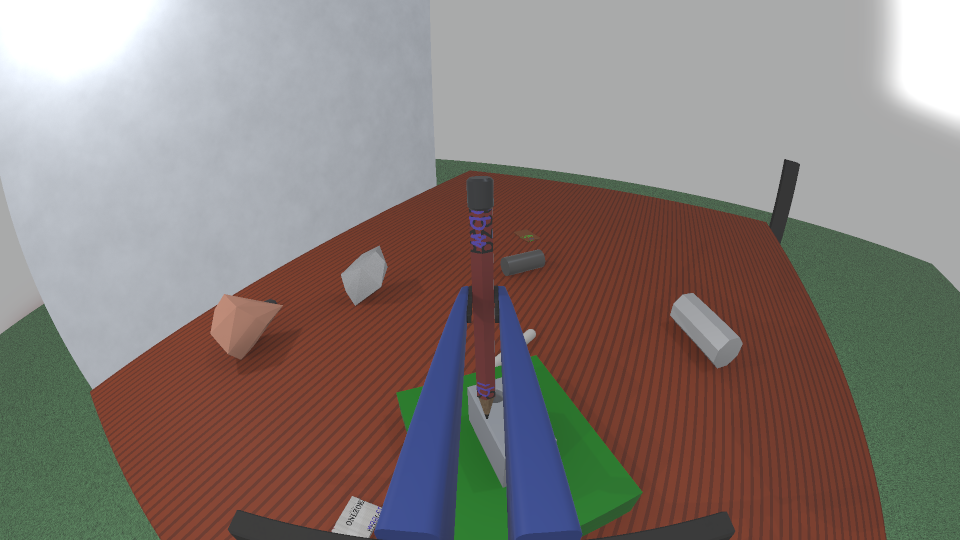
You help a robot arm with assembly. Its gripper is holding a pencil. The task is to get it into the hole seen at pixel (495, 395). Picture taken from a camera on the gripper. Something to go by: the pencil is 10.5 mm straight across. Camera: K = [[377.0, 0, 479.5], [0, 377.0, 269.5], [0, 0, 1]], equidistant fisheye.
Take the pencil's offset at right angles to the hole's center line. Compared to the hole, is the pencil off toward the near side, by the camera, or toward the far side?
Toward the near side, 26.1 mm.
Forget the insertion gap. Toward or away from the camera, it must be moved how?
Away from the camera
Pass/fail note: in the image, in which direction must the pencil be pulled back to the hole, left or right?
Right
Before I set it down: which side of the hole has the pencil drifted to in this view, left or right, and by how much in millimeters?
Left, 4.4 millimeters
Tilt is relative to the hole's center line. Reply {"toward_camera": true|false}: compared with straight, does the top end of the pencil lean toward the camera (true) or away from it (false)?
{"toward_camera": false}
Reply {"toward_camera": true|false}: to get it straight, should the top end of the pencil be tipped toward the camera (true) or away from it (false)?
{"toward_camera": true}
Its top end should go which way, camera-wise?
Toward the camera.
